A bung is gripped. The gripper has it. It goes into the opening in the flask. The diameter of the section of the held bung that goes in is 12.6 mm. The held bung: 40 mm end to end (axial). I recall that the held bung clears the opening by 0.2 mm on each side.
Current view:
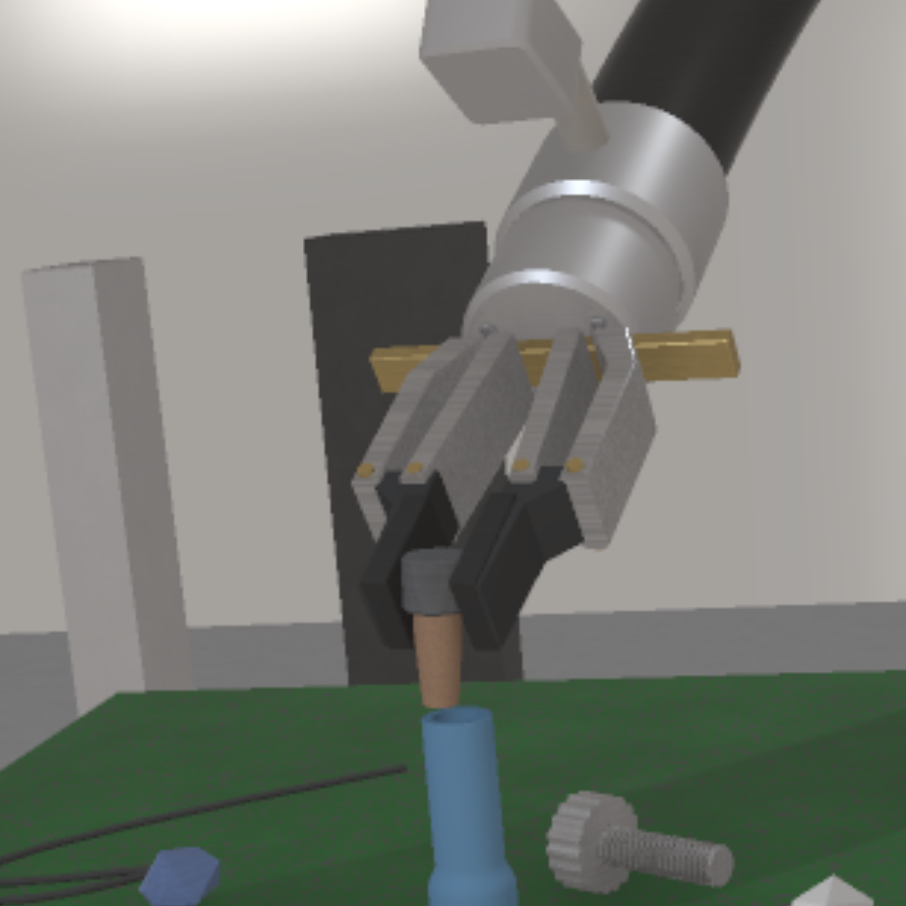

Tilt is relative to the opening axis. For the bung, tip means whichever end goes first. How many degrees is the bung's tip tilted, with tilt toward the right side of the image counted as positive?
-3°
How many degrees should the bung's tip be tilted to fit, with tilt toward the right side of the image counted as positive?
3°
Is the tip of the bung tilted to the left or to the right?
The tip is tilted to the left.
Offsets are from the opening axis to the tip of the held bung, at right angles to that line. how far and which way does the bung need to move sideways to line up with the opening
3.8 mm right
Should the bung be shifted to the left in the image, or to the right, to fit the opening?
It should be shifted to the right.
